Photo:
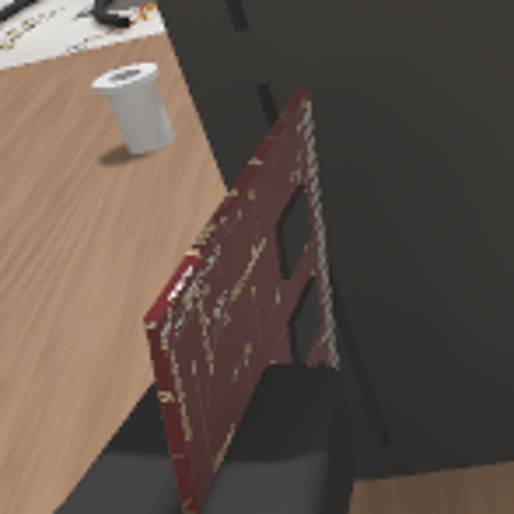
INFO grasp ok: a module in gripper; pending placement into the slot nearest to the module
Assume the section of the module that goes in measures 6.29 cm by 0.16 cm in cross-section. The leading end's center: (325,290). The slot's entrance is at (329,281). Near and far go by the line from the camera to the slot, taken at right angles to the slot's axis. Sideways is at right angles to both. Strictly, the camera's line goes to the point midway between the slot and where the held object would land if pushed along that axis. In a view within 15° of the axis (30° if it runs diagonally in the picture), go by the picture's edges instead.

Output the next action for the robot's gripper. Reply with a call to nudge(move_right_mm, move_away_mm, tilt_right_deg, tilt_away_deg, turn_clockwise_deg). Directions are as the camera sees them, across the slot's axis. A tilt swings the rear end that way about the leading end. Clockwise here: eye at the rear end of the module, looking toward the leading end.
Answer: nudge(0.0, 0.0, 0, 0, -12)
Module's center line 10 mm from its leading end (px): (309,328)
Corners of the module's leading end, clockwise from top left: (298,96), (310,97), (347,453), (337,452)
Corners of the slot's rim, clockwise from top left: (256,90), (270,88), (390,441), (378,443)
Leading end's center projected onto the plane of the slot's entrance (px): (329,281)
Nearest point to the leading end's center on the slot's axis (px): (325,291)
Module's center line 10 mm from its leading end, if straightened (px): (309,328)
